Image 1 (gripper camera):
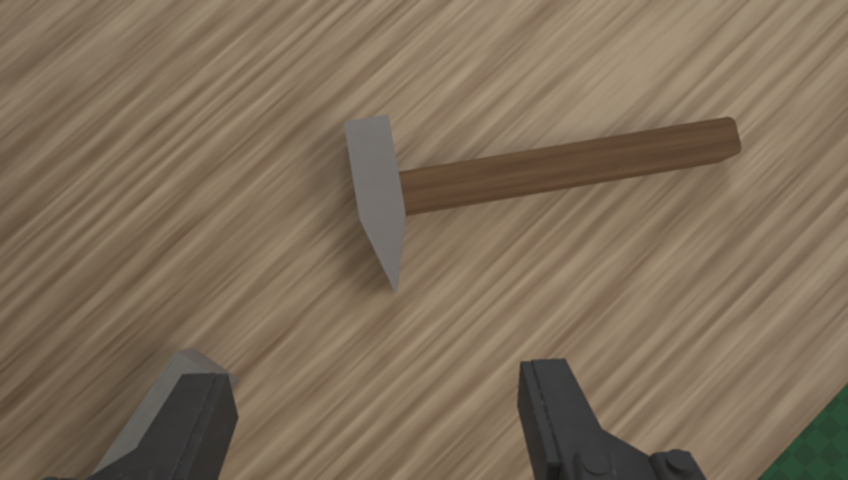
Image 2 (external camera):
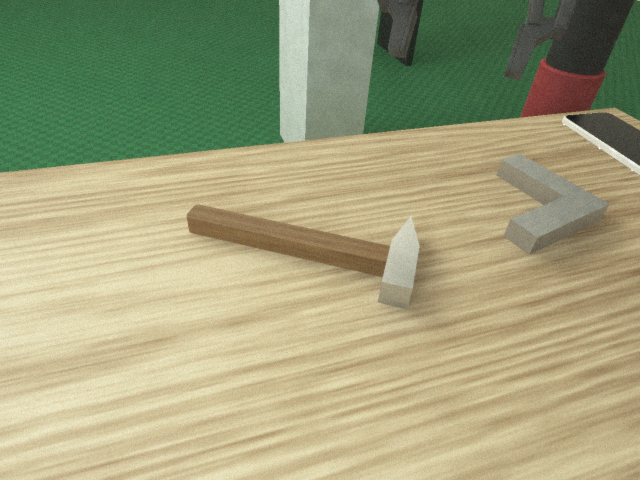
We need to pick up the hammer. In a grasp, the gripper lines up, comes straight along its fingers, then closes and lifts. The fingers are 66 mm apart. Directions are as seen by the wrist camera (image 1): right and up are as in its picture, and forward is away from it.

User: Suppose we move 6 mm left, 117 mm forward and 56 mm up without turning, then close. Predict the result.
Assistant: It's held firmly, and lifts cleanly.

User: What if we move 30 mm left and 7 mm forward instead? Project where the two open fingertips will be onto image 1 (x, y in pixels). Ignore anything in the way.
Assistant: (120, 387) and (391, 376)
